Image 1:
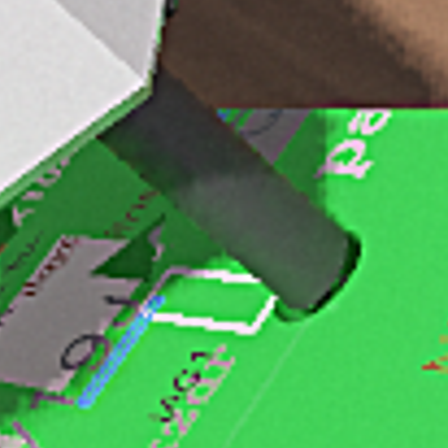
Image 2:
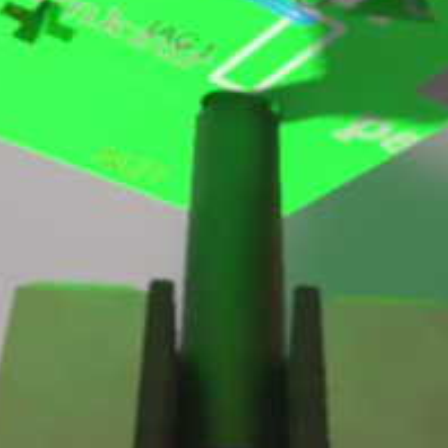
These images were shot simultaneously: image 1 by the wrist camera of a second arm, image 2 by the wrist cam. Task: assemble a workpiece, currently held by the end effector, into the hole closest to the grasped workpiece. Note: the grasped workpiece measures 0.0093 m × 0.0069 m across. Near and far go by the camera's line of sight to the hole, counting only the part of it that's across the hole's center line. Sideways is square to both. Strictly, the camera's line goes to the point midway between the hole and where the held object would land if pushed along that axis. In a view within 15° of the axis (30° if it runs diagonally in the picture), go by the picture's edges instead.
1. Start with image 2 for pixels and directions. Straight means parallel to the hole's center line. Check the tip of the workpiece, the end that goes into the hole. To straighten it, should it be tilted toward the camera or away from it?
Toward the camera

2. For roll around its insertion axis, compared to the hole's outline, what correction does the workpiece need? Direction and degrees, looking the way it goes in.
Clockwise 35°

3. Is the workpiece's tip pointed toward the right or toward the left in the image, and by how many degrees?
Toward the left, 2°

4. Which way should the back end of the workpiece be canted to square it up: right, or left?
It should be canted left.
